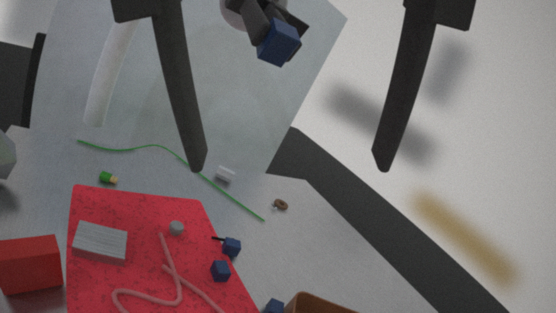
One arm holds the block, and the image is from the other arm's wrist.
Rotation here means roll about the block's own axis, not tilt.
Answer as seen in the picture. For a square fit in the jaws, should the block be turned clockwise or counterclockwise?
Clockwise
